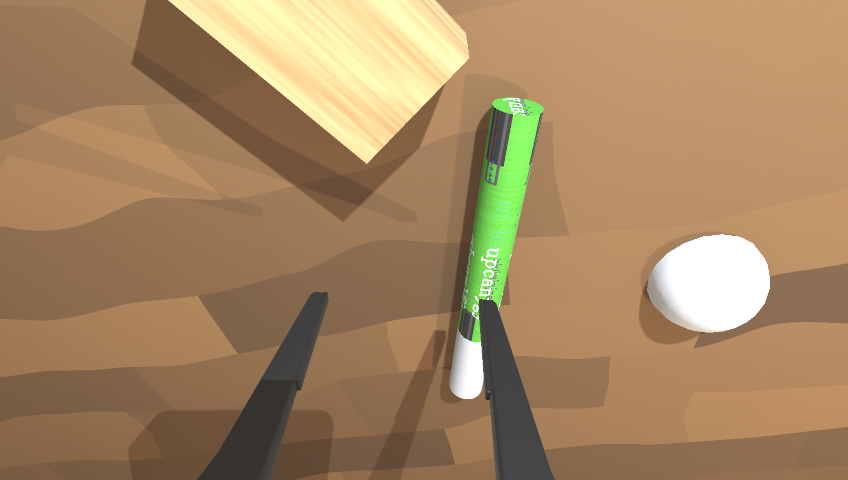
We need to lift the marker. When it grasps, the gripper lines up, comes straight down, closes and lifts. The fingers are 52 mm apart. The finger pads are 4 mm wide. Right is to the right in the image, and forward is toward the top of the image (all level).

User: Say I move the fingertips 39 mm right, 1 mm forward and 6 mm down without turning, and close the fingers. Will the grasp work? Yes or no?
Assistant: No

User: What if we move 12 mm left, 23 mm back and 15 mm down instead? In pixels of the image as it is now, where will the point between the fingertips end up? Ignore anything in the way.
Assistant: (378, 315)

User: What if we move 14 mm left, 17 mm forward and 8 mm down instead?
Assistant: (362, 245)

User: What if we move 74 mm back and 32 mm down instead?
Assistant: (412, 363)
